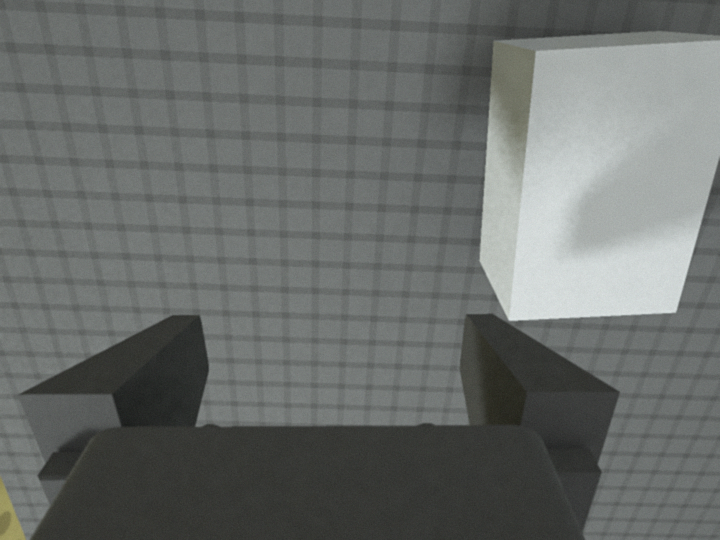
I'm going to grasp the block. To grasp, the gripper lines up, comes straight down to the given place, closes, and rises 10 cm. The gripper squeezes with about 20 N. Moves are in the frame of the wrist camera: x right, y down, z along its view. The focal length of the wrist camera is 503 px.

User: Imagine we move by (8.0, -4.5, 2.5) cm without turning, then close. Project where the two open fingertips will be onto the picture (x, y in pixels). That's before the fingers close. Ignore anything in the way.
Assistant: (482, 187) and (698, 186)

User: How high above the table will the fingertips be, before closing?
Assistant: 2.8 cm

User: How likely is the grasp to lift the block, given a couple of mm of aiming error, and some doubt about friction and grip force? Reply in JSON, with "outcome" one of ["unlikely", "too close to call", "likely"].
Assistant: {"outcome": "likely"}

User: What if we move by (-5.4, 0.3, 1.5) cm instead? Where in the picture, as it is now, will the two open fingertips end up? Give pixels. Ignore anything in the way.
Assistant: (36, 344) and (268, 343)

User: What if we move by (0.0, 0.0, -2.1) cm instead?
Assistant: (175, 355) and (481, 354)
